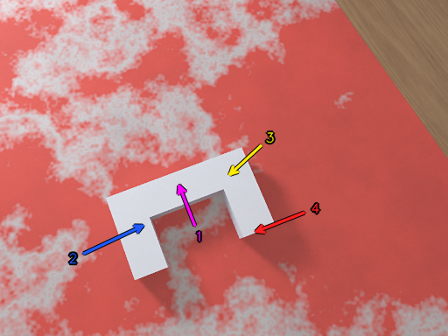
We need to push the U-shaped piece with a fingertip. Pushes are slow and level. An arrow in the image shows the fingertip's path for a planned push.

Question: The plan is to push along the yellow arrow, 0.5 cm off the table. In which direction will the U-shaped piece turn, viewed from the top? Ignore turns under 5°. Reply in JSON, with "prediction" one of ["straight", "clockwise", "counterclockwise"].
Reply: {"prediction": "straight"}
